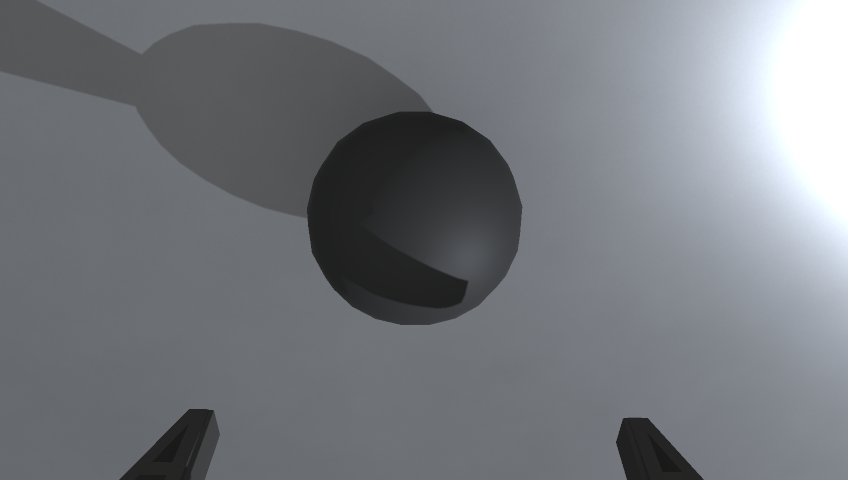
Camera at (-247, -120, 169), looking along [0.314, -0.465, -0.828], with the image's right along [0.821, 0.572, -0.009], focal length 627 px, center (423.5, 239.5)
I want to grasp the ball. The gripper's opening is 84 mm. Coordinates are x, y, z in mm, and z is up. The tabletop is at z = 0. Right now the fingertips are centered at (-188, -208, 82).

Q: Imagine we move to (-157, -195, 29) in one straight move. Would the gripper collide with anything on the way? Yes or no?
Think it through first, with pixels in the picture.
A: Path of the gripper's tip: (418, 425) to (538, 294)
Height above the table: 82 mm to 29 mm
After 48 mm, a finger hits the ball at (356, 305).
Answer: Yes
